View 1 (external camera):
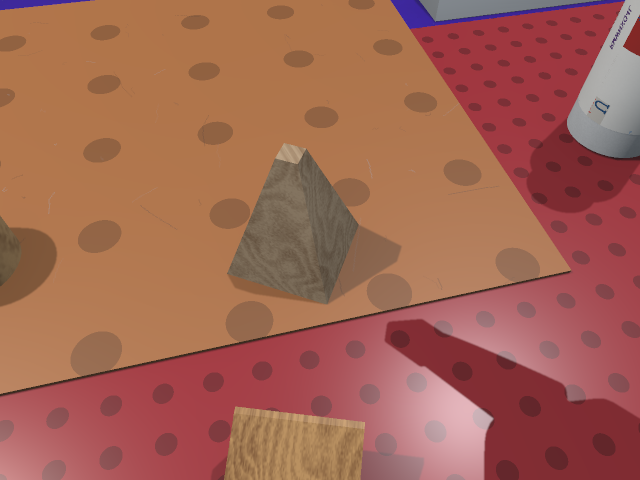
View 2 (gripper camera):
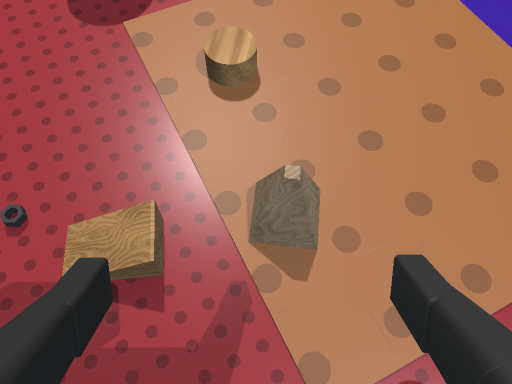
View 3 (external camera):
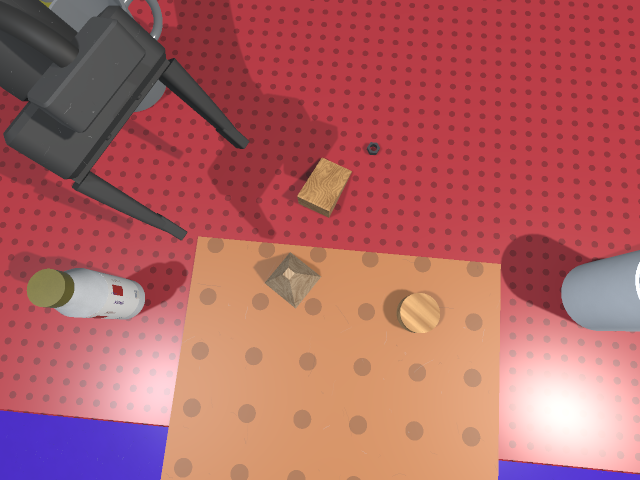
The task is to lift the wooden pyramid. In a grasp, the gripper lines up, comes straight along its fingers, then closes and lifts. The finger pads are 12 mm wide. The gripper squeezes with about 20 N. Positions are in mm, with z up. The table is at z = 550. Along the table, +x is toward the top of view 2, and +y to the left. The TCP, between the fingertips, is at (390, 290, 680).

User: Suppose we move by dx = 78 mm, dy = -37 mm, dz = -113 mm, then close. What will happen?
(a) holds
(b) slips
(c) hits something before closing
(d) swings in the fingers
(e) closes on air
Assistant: a

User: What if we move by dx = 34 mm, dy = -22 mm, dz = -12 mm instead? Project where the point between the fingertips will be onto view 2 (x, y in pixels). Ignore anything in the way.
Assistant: (314, 195)

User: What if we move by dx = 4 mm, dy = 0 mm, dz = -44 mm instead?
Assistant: (252, 300)

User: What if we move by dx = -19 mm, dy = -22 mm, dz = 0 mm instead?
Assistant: (331, 348)

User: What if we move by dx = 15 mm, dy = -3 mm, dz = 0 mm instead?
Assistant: (262, 230)

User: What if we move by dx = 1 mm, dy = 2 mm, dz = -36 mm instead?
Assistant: (245, 304)

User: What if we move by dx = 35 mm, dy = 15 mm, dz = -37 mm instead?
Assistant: (215, 221)

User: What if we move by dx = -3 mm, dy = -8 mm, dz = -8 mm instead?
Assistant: (277, 296)
